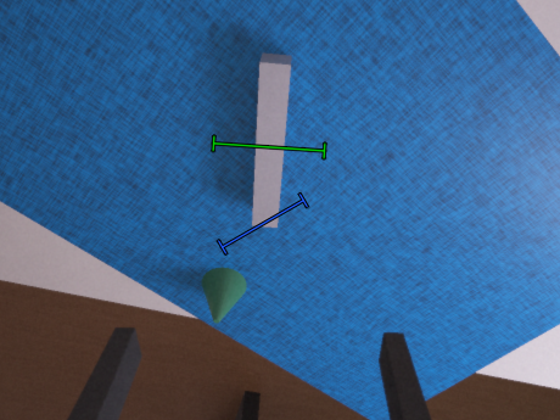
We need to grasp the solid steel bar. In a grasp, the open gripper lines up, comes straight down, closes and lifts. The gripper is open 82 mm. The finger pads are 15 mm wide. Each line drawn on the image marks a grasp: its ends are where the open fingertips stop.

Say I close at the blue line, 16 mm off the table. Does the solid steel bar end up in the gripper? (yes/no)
no
